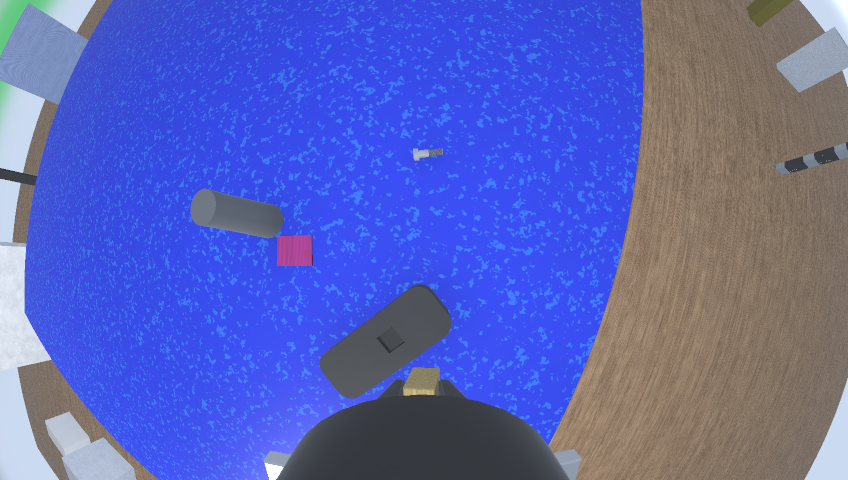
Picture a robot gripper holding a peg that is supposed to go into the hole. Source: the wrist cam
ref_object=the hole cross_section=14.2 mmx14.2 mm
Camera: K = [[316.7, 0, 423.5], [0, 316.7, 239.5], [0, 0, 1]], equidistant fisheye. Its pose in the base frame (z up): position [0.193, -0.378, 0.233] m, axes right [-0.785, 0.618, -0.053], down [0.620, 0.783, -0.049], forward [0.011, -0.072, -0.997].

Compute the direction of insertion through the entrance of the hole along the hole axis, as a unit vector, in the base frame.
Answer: [0.00, 0.00, -1.00]
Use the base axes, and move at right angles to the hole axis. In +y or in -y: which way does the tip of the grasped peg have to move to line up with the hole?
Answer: -y
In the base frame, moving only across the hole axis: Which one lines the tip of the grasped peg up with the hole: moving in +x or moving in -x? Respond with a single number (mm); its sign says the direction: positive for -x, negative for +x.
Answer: -19.9
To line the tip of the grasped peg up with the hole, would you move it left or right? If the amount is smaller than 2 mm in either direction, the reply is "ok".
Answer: Left
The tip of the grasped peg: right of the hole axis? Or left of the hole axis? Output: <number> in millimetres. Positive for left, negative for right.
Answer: -27.2
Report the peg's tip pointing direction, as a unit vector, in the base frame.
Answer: [-0.04, 0.06, -1.00]
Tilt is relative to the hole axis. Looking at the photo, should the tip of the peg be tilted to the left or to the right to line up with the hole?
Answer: To the left.
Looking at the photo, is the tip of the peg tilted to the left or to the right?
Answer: To the right.
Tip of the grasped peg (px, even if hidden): (426, 379)
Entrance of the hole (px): (390, 340)
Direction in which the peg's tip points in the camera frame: [0.12, 0.07, 0.99]
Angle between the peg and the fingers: 8°
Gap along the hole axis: 63.2 mm
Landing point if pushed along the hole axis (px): (430, 345)
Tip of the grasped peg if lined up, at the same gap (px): (371, 372)
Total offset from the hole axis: 27.9 mm
